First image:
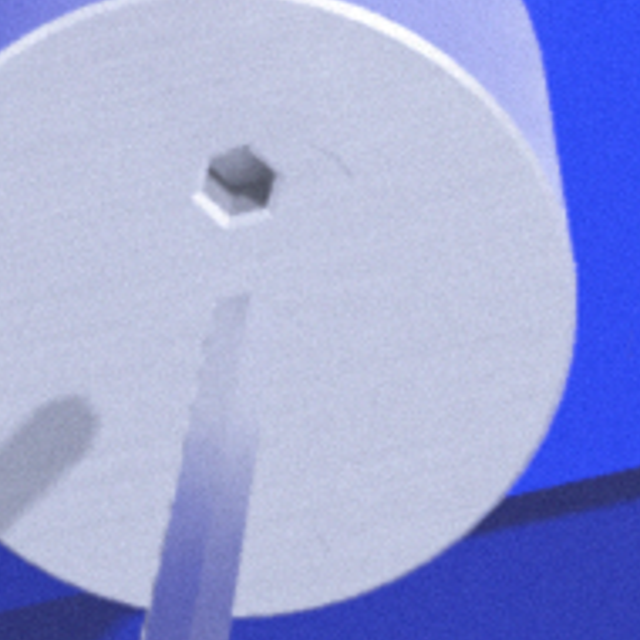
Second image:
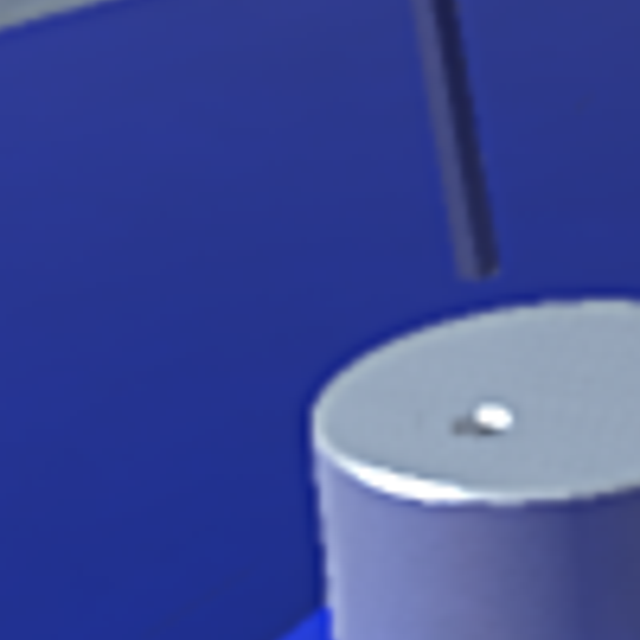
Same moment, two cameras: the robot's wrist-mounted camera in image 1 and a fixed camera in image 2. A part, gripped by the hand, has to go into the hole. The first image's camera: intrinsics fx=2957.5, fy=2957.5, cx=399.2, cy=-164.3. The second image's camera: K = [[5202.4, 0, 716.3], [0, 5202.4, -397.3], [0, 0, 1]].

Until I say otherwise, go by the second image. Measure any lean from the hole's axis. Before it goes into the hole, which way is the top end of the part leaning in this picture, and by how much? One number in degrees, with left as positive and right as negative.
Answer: 4°
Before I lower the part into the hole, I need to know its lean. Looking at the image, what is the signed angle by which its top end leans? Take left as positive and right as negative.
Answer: 4°
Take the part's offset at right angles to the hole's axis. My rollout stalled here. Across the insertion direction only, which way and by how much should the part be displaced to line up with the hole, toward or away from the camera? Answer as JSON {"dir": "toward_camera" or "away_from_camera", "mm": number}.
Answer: {"dir": "toward_camera", "mm": 2.5}
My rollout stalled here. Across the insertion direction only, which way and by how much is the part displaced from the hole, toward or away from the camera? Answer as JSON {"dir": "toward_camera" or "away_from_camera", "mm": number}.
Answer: {"dir": "away_from_camera", "mm": 2.5}
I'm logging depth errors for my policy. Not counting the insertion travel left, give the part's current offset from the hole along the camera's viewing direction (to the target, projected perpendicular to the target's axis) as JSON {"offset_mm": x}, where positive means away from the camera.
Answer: {"offset_mm": 2.5}
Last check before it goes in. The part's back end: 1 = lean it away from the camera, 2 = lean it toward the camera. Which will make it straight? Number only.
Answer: 1
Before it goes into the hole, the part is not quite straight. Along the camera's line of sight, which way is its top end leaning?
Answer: Toward the camera
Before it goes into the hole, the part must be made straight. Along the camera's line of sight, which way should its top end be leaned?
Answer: Away from the camera
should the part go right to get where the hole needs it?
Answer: no
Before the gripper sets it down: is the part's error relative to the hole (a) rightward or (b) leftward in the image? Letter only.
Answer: a
